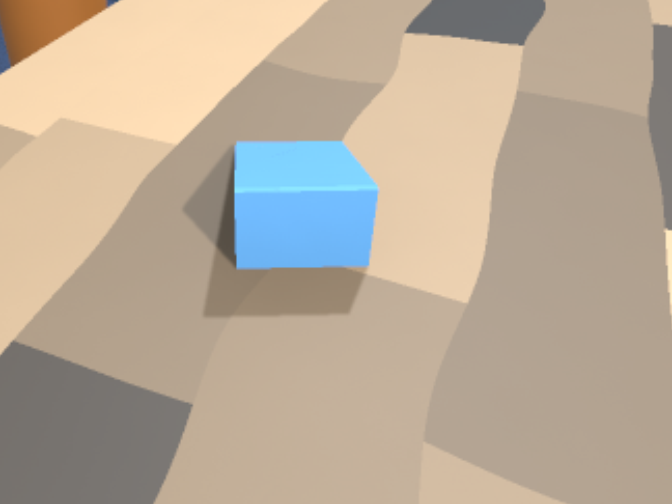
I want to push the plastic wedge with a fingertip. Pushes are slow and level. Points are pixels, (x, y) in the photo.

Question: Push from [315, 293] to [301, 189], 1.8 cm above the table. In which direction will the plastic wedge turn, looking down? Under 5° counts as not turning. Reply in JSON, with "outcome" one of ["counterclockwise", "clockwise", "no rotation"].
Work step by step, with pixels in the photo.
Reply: In the photo, it goes mostly up.
The center of mass is at [297, 193]. Projected to the push's height, it's at [298, 170].
The push's line passes through the center of mass.
Pushing up, through the center of mass, slides it with almost no turn.
Answer: {"outcome": "no rotation"}
